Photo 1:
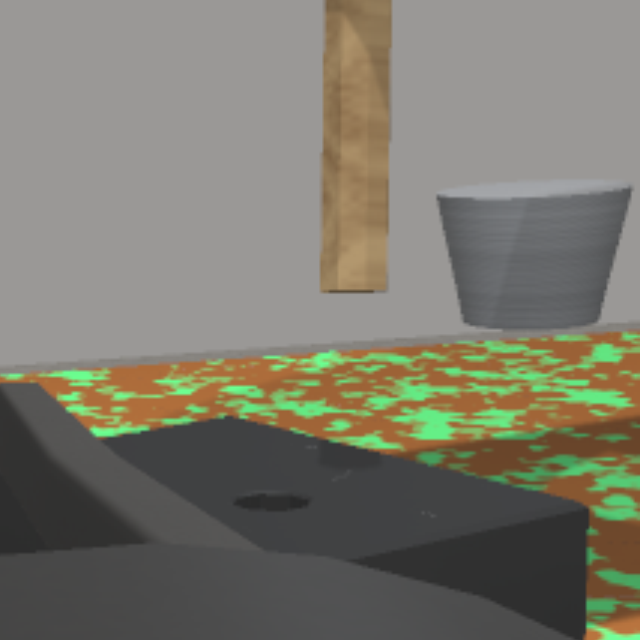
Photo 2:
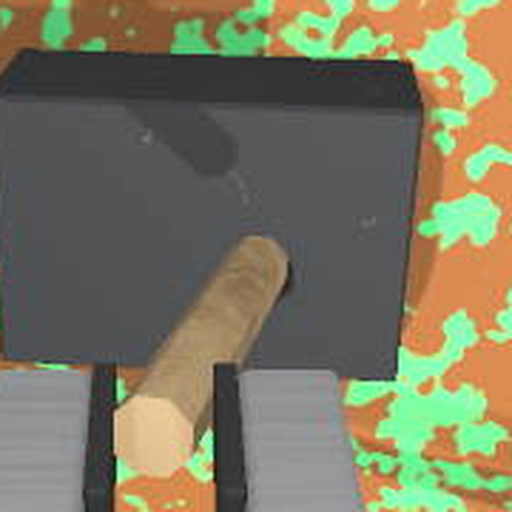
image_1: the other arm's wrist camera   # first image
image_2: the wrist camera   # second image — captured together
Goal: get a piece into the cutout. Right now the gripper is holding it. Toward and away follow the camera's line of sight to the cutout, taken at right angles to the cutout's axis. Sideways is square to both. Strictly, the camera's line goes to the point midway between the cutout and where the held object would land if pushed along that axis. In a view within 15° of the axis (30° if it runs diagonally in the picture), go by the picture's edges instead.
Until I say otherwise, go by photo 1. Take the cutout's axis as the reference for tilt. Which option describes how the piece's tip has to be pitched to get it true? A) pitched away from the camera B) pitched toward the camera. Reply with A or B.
A

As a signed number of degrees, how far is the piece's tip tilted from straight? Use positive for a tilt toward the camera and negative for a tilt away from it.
+11.3°

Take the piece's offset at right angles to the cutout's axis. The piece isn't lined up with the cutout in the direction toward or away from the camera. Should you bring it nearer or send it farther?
Nearer

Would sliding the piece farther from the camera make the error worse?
Yes

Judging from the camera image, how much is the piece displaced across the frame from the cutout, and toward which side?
10 mm toward the right

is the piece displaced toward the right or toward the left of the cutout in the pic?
toward the right

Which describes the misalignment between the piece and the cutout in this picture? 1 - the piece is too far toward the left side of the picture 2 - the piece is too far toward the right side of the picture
2
